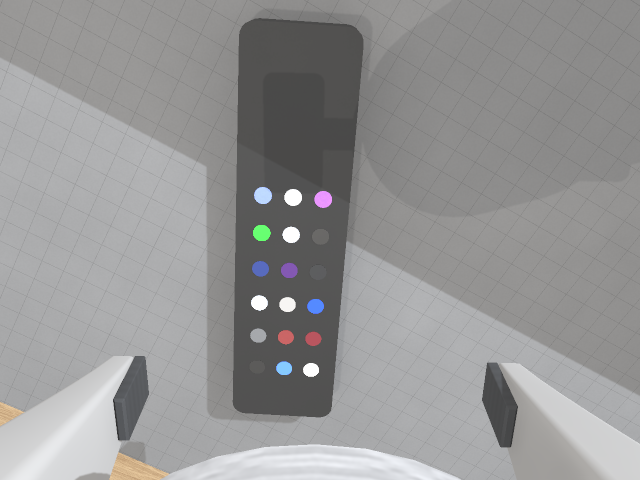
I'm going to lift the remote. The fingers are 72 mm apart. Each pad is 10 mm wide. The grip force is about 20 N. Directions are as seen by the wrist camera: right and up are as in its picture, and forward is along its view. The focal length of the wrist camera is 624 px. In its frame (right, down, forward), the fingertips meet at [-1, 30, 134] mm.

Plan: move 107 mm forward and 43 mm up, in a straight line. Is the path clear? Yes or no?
Yes

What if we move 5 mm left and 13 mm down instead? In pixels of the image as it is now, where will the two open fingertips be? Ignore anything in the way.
[124, 433] and [460, 439]

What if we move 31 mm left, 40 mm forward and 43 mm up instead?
[75, 190] and [334, 195]

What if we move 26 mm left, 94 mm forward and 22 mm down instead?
[146, 378] and [343, 382]

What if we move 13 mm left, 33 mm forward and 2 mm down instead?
[133, 356] and [402, 361]

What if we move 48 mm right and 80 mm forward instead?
[351, 324] and [560, 328]

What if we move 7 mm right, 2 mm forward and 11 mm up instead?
[181, 319] and [511, 325]
